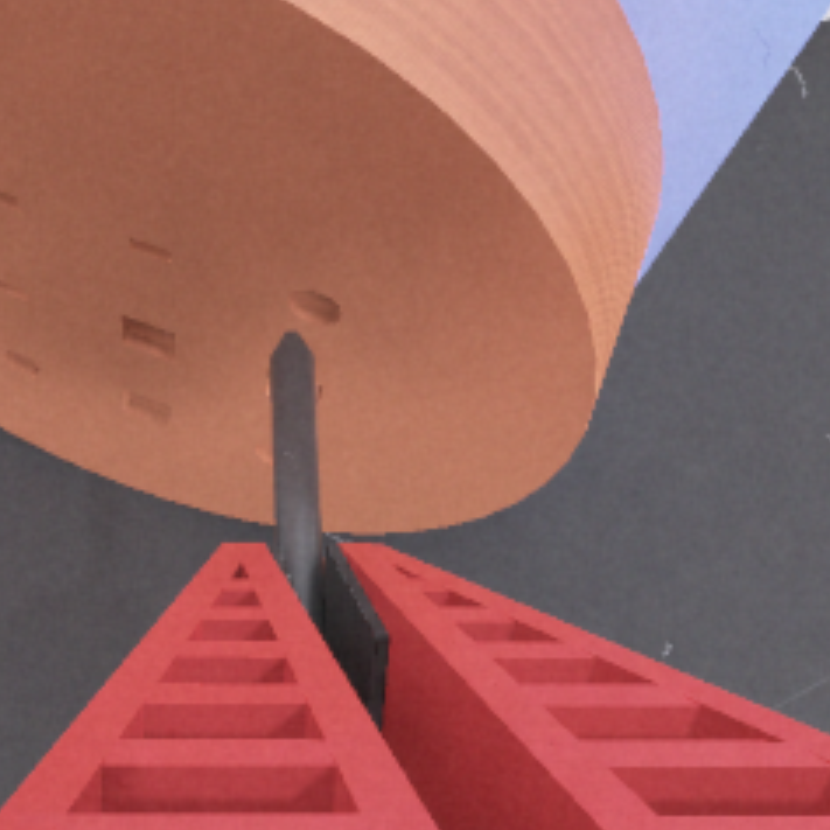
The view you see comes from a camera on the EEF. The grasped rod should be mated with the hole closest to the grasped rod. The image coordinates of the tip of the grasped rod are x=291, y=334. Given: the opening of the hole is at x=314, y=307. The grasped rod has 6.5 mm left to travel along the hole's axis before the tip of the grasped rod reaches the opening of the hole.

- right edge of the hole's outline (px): x=340, y=318
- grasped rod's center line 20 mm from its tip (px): x=296, y=494
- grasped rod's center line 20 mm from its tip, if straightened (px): x=230, y=482
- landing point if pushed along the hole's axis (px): x=310, y=288
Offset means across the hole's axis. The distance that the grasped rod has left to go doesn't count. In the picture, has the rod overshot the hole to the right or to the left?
It has overshot to the left.
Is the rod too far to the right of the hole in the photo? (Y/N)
N
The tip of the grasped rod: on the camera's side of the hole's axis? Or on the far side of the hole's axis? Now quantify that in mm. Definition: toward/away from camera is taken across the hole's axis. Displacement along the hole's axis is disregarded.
3.5 mm to the camera's side
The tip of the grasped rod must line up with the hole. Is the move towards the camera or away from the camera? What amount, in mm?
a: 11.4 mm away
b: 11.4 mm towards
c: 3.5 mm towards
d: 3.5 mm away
d
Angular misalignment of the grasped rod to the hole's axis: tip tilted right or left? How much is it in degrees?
22 deg left
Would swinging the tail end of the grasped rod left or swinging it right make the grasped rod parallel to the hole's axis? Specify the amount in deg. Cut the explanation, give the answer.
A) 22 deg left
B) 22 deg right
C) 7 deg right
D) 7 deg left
A
